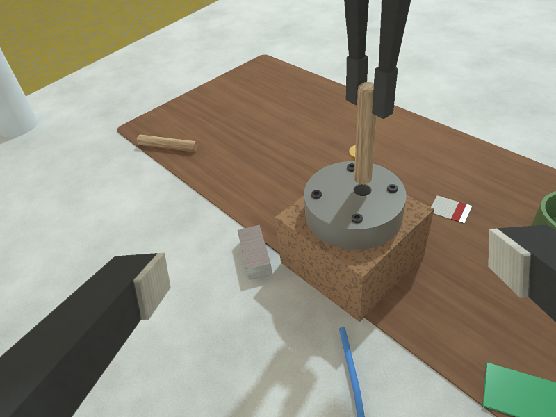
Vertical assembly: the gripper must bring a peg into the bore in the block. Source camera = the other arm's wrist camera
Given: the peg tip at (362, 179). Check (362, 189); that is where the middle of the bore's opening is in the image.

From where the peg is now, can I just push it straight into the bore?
Yes. It's lined up and straight, so slide it straight in.
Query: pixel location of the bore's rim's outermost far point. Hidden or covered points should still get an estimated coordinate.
(362, 184)
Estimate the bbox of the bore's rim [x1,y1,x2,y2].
[353, 184, 371, 195]
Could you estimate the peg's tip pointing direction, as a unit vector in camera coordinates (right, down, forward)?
[0.09, 0.71, 0.69]
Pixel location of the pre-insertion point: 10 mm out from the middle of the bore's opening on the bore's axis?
(363, 177)
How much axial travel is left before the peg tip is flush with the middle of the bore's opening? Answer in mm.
8 mm
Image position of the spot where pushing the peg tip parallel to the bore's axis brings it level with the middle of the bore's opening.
(362, 189)
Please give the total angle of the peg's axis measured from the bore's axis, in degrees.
0°
